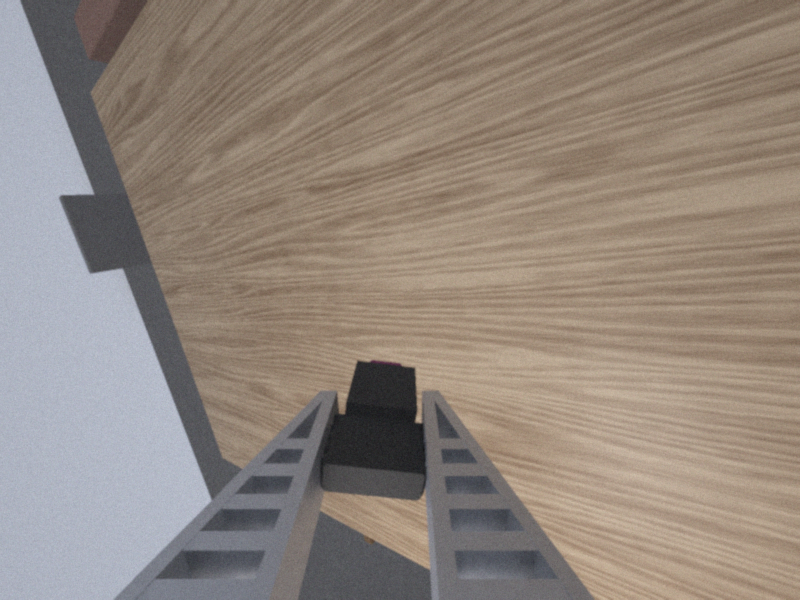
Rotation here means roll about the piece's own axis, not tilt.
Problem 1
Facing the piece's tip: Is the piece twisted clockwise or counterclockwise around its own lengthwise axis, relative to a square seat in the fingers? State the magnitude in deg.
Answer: counterclockwise, 8°
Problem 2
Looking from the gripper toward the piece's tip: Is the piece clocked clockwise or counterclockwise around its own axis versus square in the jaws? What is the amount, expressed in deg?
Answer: clockwise, 8°
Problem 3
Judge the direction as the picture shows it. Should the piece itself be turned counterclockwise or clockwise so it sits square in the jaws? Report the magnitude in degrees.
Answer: counterclockwise, 8°
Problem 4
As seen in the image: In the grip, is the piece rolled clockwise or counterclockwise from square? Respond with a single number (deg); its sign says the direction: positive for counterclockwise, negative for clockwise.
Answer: -8
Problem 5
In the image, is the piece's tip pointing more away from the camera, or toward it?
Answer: away
